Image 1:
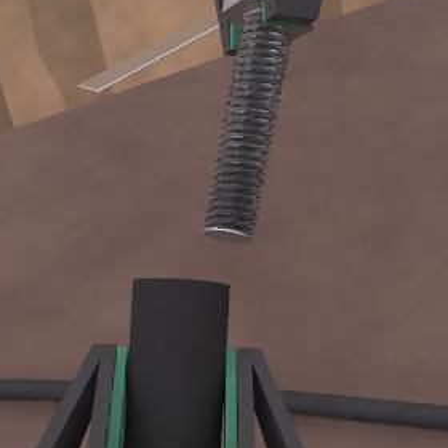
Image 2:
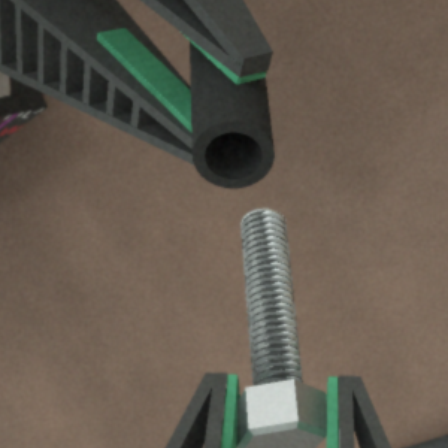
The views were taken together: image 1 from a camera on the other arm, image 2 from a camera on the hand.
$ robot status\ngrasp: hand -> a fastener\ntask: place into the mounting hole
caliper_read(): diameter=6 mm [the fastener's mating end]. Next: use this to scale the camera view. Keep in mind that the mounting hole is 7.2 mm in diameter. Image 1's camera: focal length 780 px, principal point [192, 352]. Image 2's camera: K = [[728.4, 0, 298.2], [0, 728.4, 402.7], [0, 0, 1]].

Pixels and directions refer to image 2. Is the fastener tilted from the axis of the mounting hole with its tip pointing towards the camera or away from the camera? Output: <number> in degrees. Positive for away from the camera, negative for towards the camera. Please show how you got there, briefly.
If it were straight, the fastener would be seen about 44° from end-on
It's seen about 52° from end-on
Its back end leans 52 - 44 = 8° away from the camera, so its tip points towards the camera
Final answer: -8
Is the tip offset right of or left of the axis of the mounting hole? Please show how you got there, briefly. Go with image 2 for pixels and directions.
Tip at [263, 222], mounting hole at [233, 156]
Gap along the axis ≈ 5.8 mm
Pushed straight in, it lands at [260, 191]
Its miss has a component of 23.7 px right
Scale that way ≈ 7.73 px/mm
Offset = 23.7 / 7.73 = 3.1 mm
Final answer: Right
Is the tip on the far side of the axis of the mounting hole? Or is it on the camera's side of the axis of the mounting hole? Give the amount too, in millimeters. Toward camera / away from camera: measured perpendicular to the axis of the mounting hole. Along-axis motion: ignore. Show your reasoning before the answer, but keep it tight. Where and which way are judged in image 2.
Image 2: tip at [263, 222], mounting hole at [233, 156]
Image 1: tip at [227, 237], mounting hole at [181, 283]
Let g be the gap along the axis, d the offset away from image 2's camera, and s the offset to the right in image 2
s ≈ 3.1 mm
In image 2 it looks 8.2 mm out along the axis: 0.63 g + 0.78 d - 0.02 s = 8.2
In image 1 it looks 5.4 mm out along the axis: 1.0 g - 0.02 d - 0.09 s = 5.4
Solving: g = 5.8 mm, d = 5.9 mm
Final answer: Far side, 5.9 mm
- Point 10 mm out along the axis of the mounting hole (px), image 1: [186, 189]
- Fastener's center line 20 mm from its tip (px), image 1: [260, 65]
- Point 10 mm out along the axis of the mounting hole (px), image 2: [237, 212]
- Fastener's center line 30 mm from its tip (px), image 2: [282, 438]
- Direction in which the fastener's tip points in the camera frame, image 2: [-0.09, -0.91, 0.41]
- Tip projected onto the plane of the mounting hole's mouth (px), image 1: [224, 289]
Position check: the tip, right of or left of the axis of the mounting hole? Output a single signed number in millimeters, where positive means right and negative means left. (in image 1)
4.7
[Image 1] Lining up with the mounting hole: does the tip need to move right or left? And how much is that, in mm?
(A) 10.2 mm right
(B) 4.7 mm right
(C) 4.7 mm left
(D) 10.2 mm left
C
